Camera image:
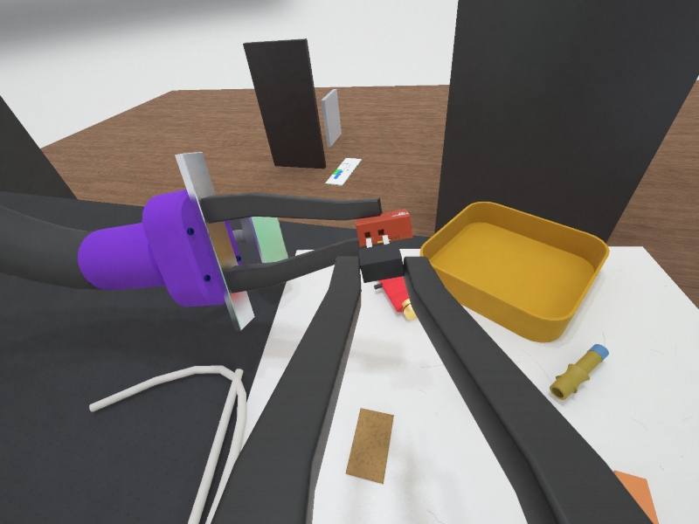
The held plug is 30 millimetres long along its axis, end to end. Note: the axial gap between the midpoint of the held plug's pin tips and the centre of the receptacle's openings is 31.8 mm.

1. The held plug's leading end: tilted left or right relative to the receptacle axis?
left
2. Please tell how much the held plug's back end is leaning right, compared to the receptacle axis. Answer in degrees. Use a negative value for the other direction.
2
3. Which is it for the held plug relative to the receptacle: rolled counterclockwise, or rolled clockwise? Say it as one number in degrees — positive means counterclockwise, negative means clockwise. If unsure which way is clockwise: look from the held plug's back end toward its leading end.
1
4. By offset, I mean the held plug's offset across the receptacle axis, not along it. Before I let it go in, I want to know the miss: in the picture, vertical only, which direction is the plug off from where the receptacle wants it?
Up
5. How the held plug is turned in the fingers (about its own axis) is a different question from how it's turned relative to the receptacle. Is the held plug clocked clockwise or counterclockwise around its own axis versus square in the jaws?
counterclockwise
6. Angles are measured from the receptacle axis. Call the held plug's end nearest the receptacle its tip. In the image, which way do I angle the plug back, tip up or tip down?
Tip down
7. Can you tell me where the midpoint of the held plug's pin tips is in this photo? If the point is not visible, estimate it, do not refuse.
(377, 239)
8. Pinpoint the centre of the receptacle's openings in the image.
(374, 234)
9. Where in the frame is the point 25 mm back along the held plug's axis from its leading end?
(381, 264)
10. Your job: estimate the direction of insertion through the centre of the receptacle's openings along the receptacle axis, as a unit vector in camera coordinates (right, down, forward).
[0.03, -0.33, 0.94]
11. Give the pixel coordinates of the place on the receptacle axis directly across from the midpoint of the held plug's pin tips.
(376, 250)
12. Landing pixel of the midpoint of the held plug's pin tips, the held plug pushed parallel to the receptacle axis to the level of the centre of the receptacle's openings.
(374, 224)
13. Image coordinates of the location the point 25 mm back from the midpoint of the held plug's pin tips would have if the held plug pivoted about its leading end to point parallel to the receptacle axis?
(379, 255)
